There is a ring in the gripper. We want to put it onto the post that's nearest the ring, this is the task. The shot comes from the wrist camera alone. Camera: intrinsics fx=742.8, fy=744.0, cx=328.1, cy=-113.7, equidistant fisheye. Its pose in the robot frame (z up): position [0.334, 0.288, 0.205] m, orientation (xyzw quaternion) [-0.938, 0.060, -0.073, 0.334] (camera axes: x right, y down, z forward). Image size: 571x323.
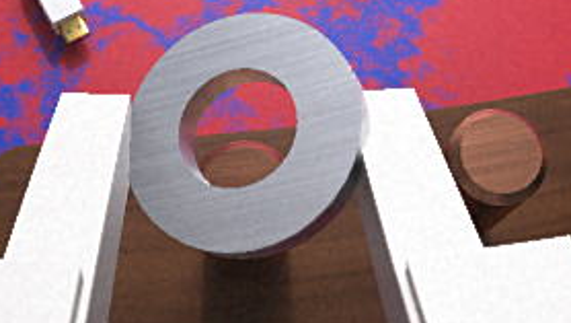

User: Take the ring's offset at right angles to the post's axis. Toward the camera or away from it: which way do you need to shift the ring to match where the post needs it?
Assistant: Toward
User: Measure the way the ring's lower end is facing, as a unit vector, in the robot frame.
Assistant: [0.37, -0.03, -0.93]
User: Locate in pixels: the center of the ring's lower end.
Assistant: x=249, y=138
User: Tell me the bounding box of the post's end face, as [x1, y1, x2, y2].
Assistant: [199, 147, 291, 232]
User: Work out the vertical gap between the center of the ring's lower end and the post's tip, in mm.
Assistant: 11.7 mm
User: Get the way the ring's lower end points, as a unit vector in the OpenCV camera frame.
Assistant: [0.28, 0.59, 0.76]
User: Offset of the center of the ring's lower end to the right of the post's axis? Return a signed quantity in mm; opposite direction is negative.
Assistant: 0.8
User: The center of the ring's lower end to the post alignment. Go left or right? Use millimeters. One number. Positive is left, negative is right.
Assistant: 0.8
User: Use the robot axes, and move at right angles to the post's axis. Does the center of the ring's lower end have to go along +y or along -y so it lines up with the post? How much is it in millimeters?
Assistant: -y, 6.0 mm
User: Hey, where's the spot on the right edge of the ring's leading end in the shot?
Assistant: x=370, y=122
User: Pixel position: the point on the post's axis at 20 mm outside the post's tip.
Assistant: x=244, y=155
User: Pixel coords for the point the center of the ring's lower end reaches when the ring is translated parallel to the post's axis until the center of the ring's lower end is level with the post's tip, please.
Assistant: x=249, y=159
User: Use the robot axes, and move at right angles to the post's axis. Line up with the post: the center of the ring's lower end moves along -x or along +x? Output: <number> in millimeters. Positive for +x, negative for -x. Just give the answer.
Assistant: -1.5
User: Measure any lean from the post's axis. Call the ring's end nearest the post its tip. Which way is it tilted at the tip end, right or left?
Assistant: right
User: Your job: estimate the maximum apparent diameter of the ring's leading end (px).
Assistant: 242 px
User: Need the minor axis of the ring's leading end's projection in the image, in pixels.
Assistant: 215 px
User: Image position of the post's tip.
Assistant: x=245, y=189
